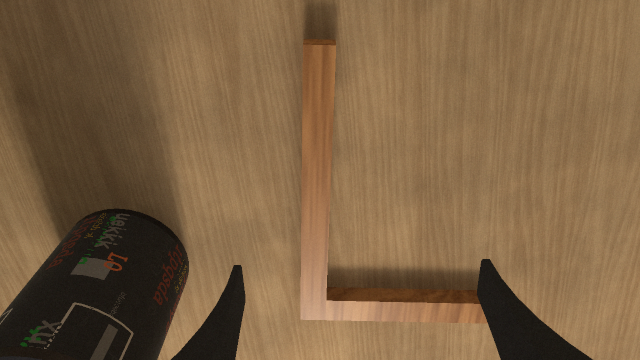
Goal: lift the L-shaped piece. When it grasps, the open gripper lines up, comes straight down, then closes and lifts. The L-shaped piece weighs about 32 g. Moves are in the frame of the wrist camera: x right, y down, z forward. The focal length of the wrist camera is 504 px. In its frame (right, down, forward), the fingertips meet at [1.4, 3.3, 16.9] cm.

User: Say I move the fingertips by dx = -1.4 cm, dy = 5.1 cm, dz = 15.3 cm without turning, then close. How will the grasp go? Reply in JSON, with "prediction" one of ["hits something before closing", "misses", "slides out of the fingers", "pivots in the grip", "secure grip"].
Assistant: {"prediction": "hits something before closing"}
